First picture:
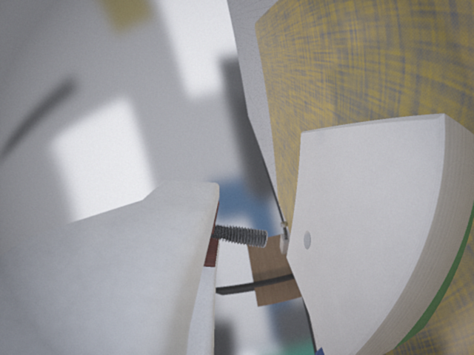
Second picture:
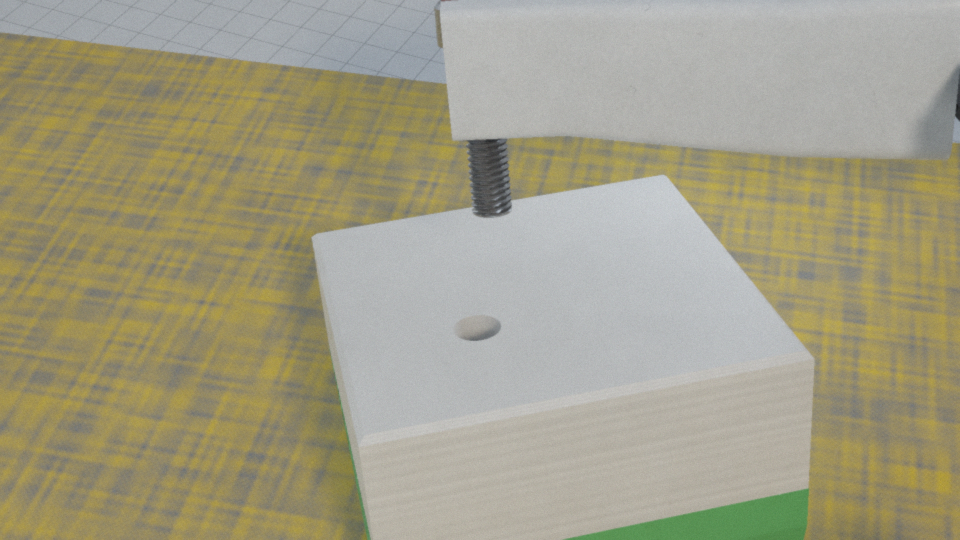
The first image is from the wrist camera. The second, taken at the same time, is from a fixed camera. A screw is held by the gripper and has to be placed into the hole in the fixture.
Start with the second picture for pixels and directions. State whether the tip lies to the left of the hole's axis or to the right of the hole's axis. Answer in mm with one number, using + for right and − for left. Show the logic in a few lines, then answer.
Tip at (492, 212), hole at (477, 327)
Gap along the axis ≈ 22.4 mm
Pushed straight in, it lands at (501, 311)
Its miss has a component of 25.2 px right
Scale that way ≈ 5.05 px/mm
Offset = 25.2 / 5.05 = 5.0 mm
=> 5.0
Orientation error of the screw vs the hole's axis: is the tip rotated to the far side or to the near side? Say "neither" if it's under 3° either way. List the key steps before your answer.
If it were straight, the screw would be seen about 63° from end-on
It's seen about 72° from end-on
Its back end leans 72 - 63 = 9° to the far side, so its tip points to the near side
=> near side
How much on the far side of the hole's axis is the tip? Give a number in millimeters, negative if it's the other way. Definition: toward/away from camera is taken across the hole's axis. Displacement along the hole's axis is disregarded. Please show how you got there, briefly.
The second picture: tip at (492, 212), hole at (477, 327)
The first picture: tip at (265, 239), hole at (307, 240)
Let g be the gap along the axis, d the offset away from the second picture's camera, and s the offset to the right in the second picture
s ≈ 5.0 mm
In the second picture it looks 21.8 mm out along the axis: 0.85 g + 0.53 d - 0.01 s = 21.8
In the first picture it looks 18.0 mm out along the axis: 0.93 g - 0.24 d - 0.29 s = 18.0
Solving: g = 22.3 mm, d = 5.4 mm
=> 5.4
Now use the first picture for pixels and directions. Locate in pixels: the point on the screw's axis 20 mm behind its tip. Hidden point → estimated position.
(218, 232)
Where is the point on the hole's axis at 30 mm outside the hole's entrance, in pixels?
(246, 240)
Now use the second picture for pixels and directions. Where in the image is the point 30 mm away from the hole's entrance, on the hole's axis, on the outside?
(463, 190)
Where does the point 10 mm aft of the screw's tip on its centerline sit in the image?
(488, 161)
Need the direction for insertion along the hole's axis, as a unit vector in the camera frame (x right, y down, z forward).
[0.08, 0.87, 0.49]
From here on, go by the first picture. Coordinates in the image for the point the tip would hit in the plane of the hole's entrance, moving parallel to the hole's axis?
(313, 237)
